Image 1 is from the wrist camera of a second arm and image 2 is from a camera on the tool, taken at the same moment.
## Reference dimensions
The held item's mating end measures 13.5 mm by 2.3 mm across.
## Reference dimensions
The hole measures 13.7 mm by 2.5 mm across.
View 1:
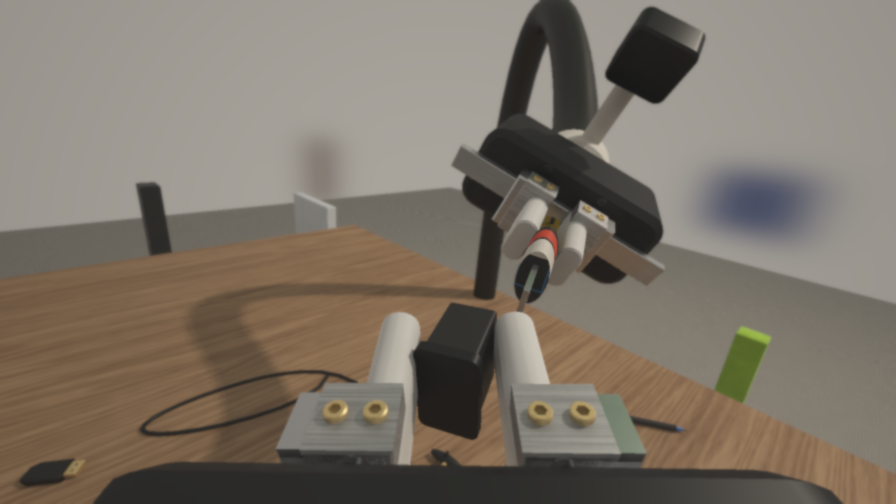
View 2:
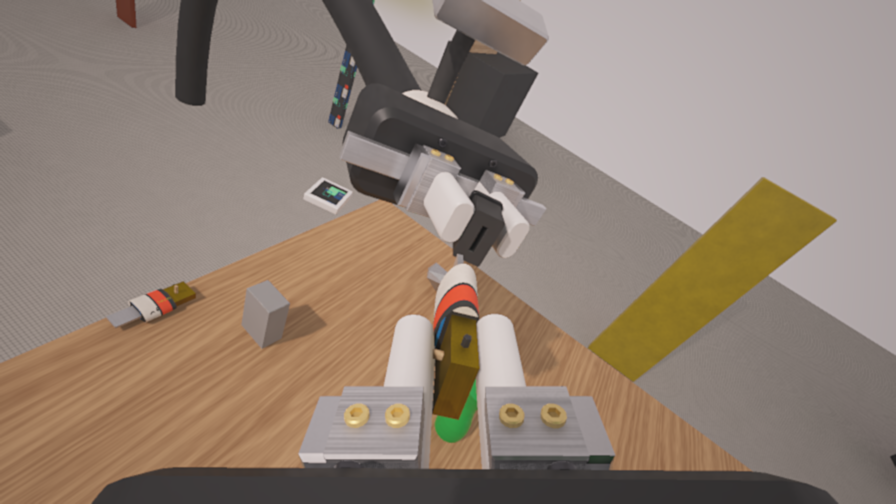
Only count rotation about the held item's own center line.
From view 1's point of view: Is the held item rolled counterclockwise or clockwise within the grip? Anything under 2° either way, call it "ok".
Counterclockwise
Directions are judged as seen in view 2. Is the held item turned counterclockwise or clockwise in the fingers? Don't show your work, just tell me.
Clockwise
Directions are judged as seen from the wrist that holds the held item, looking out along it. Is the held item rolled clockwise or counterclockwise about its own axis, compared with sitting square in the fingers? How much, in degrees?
Clockwise, 16°
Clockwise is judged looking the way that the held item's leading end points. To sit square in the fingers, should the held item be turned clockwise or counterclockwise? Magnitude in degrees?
Counterclockwise, 16°
